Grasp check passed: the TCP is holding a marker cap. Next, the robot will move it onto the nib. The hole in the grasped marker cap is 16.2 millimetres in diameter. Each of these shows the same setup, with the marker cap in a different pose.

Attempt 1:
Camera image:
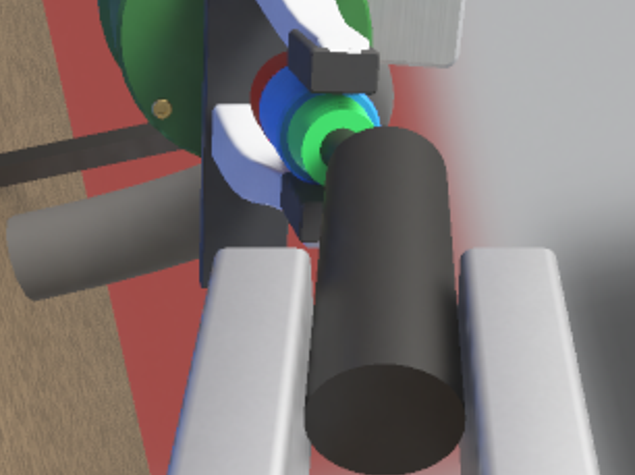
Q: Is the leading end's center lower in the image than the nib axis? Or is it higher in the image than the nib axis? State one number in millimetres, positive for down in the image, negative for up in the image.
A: -1.3
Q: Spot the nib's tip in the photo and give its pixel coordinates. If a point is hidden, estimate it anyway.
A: (350,160)
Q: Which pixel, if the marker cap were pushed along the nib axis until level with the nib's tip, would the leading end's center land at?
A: (362,151)

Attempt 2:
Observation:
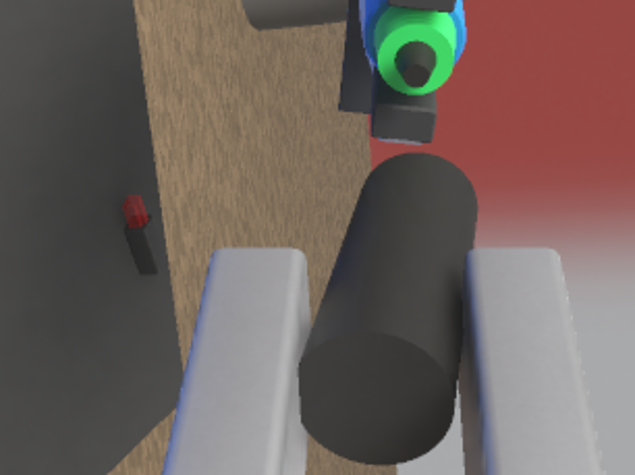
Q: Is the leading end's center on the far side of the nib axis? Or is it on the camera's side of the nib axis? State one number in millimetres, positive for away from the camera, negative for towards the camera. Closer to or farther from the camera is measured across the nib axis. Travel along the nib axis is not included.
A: 5.6
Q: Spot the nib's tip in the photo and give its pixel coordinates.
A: (416,76)
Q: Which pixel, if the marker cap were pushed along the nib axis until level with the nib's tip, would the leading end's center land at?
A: (415,105)

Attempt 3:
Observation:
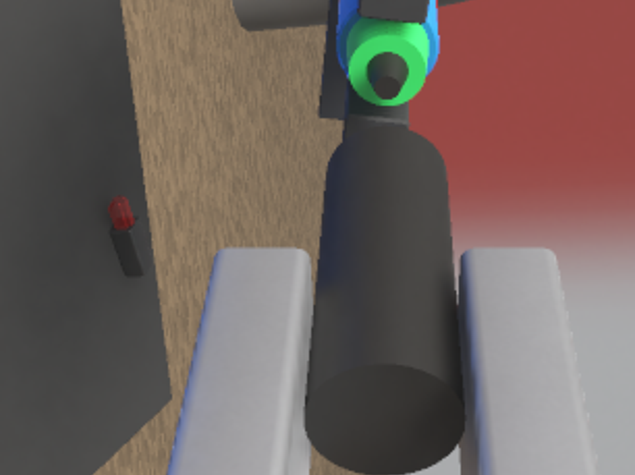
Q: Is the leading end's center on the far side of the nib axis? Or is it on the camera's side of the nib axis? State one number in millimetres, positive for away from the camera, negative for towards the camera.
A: 0.0
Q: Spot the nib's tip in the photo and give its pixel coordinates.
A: (387,88)
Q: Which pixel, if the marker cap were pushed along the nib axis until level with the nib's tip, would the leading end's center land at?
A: (387,88)
